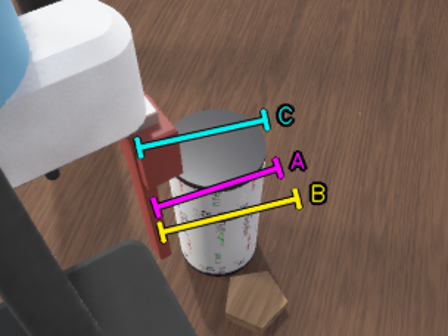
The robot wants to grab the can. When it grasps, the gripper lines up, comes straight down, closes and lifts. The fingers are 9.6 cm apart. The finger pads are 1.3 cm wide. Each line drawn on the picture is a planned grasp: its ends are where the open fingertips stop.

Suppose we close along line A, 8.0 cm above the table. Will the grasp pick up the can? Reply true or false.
true
